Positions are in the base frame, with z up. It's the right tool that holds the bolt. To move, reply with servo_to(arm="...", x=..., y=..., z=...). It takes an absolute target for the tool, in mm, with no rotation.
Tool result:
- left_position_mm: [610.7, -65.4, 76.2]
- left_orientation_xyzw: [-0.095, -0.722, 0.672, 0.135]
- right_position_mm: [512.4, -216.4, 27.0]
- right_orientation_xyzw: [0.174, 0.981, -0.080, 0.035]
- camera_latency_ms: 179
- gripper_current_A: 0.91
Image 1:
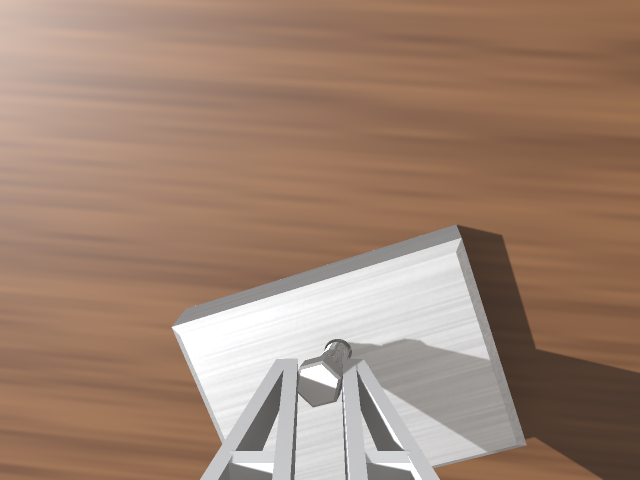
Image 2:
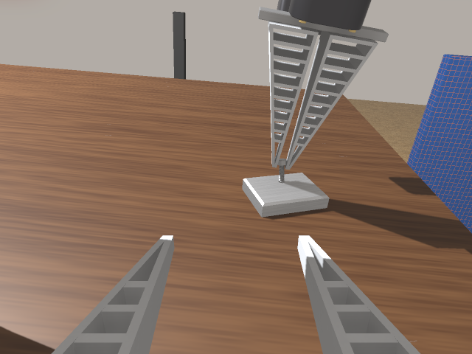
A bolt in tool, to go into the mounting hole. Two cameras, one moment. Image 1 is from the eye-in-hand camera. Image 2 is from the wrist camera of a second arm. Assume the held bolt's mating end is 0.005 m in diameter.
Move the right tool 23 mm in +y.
servo_to(arm="right", x=512.4, y=-193.4, z=27.0)
